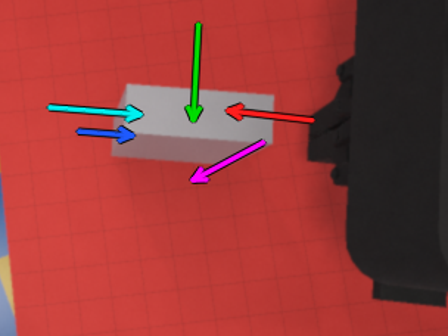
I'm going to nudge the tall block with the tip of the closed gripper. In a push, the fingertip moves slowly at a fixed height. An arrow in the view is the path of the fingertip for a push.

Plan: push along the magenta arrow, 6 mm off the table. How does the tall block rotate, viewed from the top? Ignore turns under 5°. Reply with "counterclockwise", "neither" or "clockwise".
clockwise

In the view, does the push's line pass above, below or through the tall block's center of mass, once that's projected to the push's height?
Below it

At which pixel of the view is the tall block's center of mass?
(183, 129)

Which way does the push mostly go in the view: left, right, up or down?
left
